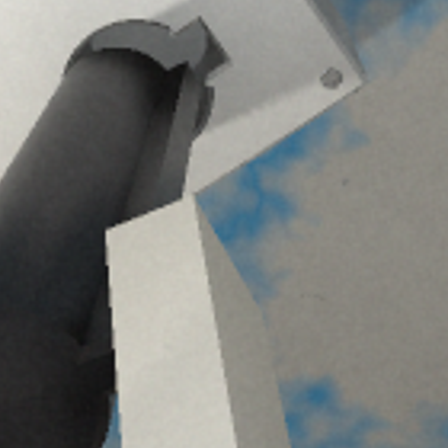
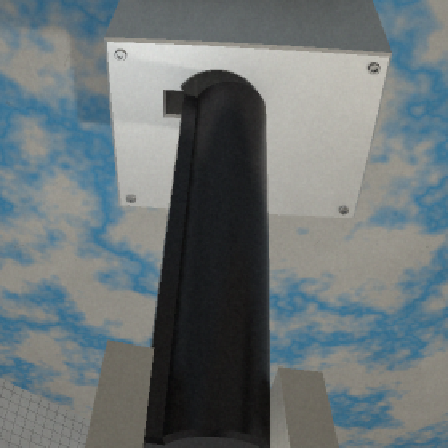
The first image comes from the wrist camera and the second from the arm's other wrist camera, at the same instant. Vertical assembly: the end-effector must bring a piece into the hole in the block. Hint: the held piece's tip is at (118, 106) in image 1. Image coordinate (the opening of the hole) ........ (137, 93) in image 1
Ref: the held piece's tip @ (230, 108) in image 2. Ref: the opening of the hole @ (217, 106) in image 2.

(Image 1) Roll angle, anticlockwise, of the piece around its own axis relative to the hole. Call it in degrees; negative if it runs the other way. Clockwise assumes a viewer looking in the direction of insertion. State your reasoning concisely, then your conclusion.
Across its leading end, its midline runs from (95, 57) to (142, 155)
Matched to the hole, that would run from (86, 61) to (150, 150)
So it's rolled about 10° clockwise
Answer: -10
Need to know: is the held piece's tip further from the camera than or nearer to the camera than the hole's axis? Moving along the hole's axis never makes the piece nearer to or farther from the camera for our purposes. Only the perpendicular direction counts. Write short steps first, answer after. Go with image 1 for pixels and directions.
Image 1: leading end at (118, 106), hole at (137, 93)
Image 2: leading end at (230, 108), hole at (217, 106)
Let g be the gap along the axis, d the offset away from image 1's camera, and s the offset to the right in image 1
s ≈ -2.9 mm
In image 1 it looks 3.1 mm out along the axis: 0.31 g + 0.95 d + 0.02 s = 3.1
In image 2 it looks 0.3 mm out along the axis: 0.58 g - 0.58 d - 0.57 s = 0.3
Solving: g = 0.7 mm, d = 3.1 mm
Answer: further
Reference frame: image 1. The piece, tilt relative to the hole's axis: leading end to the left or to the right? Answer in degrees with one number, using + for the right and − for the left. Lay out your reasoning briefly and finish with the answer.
Leading end at (118, 106)
50 mm back along its center line: (83, 193)
If it were straight, that would be at (95, 205)
The difference has a component of 14.2 px to the left
At about 6.49 px/mm, that's 14.2 / 6.49 = 2.2 mm
Its back end leans asin(2.2 / 50) = 3° that way, so its leading end points to the right
Answer: 3
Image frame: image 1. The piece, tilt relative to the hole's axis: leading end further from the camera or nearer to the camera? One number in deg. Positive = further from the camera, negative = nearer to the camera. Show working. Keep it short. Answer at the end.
Leading end at (118, 106)
50 mm back along its center line: (83, 193)
If it were straight, that would be at (95, 205)
The difference has a component of 9.0 px nearer to the camera
At about 5.9 px/mm, that's 9.0 / 5.9 = 1.5 mm
Its back end leans asin(1.5 / 50) = 2° that way, so its leading end points further from the camera
Answer: 2
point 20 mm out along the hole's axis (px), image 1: (130, 127)
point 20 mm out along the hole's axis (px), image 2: (214, 143)
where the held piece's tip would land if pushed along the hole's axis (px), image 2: (230, 107)
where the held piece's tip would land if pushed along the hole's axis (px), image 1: (119, 105)
